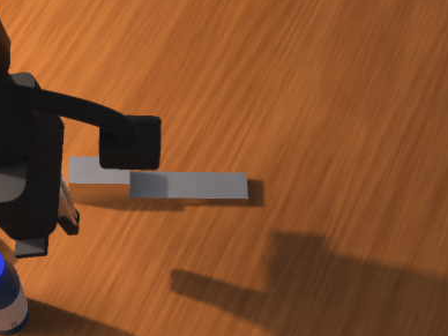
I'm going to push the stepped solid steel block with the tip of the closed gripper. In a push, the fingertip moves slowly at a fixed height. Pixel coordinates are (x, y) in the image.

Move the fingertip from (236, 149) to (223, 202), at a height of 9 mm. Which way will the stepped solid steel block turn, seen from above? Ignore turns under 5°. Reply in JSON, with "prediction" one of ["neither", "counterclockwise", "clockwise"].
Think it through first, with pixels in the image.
In the image, it goes mostly down.
The center of mass is at (133, 183).
The push's line passes right of the center of mass.
Pushing down, right of the center of mass, turns it clockwise.
Answer: {"prediction": "clockwise"}
